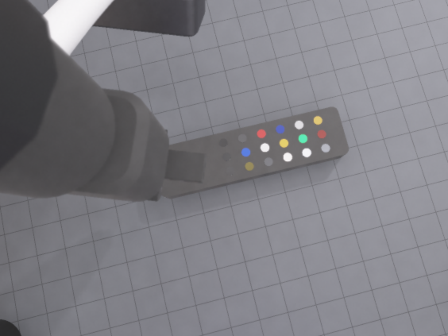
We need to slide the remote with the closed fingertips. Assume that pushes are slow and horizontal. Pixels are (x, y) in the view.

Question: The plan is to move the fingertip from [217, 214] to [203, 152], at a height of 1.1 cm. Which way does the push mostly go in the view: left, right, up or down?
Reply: up

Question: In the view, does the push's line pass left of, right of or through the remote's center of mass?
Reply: Left of it

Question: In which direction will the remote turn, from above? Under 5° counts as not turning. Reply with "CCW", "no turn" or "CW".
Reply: CW
